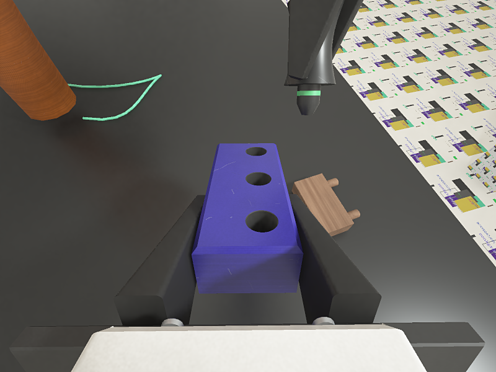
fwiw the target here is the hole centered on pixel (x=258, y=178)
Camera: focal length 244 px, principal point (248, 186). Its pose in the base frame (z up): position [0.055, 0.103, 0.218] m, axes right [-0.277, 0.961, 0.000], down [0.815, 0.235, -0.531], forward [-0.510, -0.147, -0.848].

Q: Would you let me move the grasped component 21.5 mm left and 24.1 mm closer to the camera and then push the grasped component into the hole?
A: No. Swing the grasped component's tail end 2° right and 14° closer to the camera, pivoting on its tip. Then make that move, and push it straight in.

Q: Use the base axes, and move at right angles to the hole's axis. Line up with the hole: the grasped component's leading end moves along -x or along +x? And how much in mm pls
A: 24.9 mm +x

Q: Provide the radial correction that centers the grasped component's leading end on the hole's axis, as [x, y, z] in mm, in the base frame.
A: [24.9, -18.8, 8.4]

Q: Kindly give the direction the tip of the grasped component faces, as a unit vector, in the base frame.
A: [0.60, 0.18, -0.78]

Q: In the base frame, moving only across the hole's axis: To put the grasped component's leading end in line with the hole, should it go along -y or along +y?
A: -y
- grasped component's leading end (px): (307, 114)
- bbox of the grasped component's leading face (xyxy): [301, 114, 312, 115]
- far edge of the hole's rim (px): (259, 172)
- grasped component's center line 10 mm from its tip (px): (308, 93)
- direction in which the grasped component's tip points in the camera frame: [0.01, 0.94, 0.33]
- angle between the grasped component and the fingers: 20°
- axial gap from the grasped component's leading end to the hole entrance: 25.1 mm
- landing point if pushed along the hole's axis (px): (301, 159)
